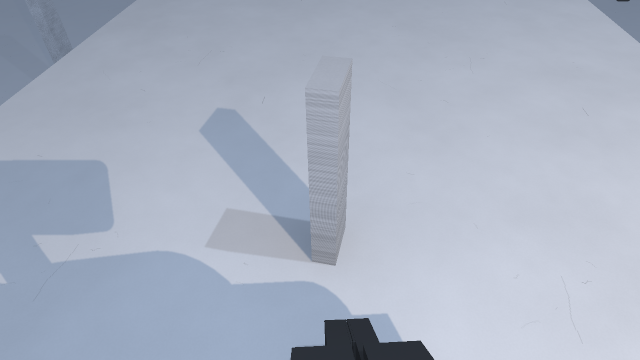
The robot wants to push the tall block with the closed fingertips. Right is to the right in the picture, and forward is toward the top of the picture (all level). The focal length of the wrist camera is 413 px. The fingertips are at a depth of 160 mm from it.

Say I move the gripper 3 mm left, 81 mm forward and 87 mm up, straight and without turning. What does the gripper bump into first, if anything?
The tall block

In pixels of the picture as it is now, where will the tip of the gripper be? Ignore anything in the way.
(335, 28)

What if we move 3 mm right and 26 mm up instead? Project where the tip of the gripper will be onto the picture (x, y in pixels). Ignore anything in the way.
(357, 293)

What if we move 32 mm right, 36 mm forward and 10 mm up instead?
(417, 242)

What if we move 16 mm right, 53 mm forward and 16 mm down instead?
(371, 251)

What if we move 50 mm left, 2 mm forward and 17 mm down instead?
(226, 349)

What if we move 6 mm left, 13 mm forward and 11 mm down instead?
(331, 317)
